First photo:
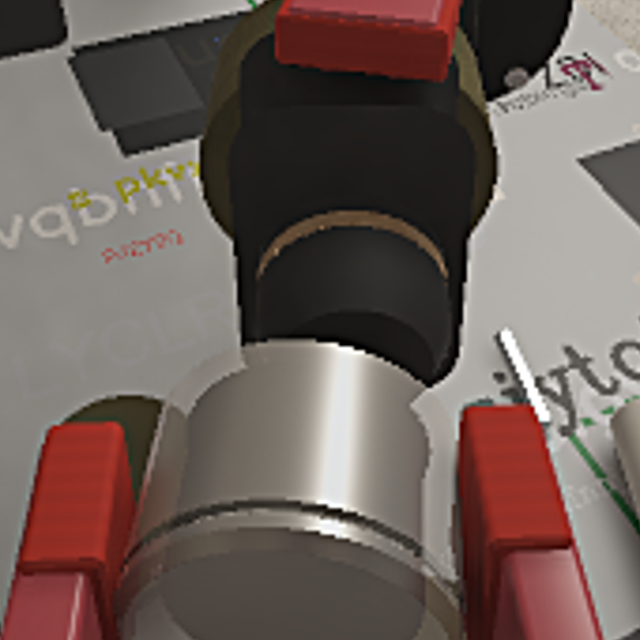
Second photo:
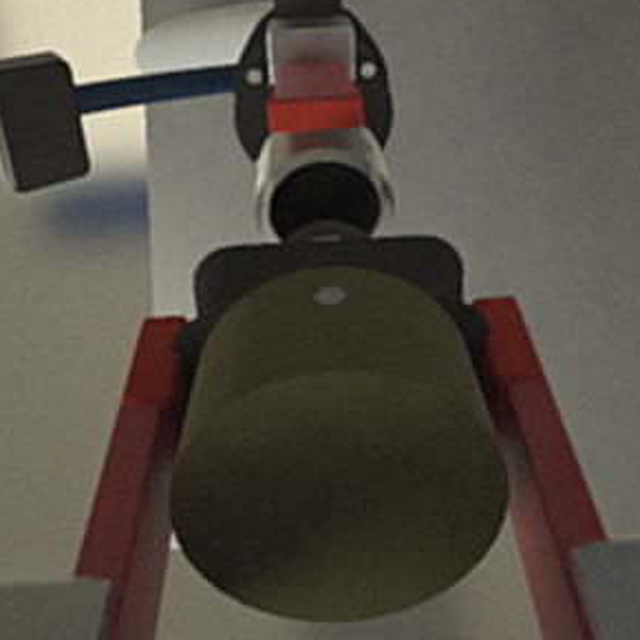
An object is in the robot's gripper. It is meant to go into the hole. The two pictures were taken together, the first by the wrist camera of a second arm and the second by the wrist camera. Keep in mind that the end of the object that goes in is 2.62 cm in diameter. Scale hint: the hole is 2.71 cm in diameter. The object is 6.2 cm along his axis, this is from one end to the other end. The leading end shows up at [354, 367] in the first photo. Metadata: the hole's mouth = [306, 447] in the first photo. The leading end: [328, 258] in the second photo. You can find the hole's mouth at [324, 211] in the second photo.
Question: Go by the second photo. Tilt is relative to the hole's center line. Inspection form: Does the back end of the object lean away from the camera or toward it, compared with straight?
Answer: The back end leans 4° toward the camera.

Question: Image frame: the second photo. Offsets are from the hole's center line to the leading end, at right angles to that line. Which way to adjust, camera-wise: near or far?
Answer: Near.

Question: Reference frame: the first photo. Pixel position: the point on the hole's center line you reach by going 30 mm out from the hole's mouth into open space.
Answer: [325, 271]

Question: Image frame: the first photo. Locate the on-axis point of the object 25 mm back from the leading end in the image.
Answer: [350, 234]

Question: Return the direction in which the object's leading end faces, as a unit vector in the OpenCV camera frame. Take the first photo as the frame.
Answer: [-0.01, 0.53, -0.85]

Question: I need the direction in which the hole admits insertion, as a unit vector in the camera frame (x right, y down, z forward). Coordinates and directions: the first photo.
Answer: [-0.09, 0.52, -0.85]

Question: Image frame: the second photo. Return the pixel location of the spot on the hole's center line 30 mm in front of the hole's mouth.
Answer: [331, 291]

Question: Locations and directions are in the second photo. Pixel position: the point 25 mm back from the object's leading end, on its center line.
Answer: [331, 329]

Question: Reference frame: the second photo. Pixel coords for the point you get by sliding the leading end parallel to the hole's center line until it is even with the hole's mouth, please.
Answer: [325, 227]

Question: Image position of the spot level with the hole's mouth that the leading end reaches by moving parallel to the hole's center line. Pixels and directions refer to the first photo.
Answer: [349, 450]
